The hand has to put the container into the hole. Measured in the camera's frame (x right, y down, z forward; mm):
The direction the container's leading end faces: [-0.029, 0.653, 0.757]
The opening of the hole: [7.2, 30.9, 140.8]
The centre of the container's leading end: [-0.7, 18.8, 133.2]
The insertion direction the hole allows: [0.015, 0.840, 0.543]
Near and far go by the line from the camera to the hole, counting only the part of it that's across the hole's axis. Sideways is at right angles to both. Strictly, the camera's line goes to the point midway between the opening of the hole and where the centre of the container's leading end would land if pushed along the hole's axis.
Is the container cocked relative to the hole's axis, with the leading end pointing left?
yes
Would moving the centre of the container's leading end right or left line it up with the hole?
right
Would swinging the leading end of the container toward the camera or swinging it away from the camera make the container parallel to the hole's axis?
toward
